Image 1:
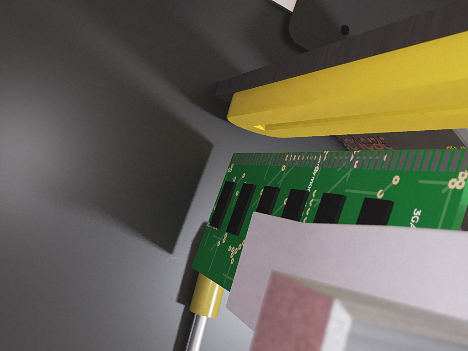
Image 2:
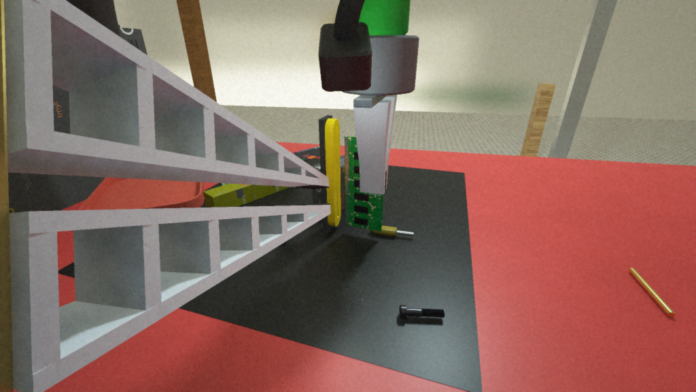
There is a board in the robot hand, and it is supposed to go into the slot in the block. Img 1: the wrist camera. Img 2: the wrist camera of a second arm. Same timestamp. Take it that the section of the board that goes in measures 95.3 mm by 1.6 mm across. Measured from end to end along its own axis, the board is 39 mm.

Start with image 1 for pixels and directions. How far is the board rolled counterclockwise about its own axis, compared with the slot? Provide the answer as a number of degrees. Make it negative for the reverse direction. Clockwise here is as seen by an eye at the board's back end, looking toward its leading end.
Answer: +1
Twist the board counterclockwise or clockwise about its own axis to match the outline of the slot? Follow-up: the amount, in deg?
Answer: clockwise, 1 degree
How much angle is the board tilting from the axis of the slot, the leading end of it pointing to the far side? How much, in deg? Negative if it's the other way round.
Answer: +2
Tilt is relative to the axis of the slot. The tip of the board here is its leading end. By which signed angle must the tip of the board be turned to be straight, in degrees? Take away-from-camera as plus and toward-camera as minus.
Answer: -2°
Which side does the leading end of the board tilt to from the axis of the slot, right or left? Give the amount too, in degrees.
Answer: right, 3 degrees
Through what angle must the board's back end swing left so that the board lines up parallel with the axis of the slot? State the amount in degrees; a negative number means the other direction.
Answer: -3
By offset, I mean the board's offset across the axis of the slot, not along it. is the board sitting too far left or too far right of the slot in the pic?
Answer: too far left
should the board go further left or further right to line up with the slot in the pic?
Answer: further right
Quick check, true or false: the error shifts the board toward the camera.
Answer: False
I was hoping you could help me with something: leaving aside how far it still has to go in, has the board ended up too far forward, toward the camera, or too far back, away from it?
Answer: back
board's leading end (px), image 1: (313, 152)
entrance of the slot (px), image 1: (354, 119)
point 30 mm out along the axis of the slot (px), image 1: (319, 244)
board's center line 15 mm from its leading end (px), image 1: (292, 211)
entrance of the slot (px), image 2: (337, 174)
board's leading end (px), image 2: (345, 183)
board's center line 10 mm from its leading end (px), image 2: (354, 184)
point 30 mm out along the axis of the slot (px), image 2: (366, 177)
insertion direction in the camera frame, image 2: [-0.96, -0.12, 0.27]
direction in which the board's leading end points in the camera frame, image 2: [-0.93, -0.15, 0.33]
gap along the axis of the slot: 9.3 mm
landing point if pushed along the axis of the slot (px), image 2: (336, 182)
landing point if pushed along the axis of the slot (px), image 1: (323, 116)
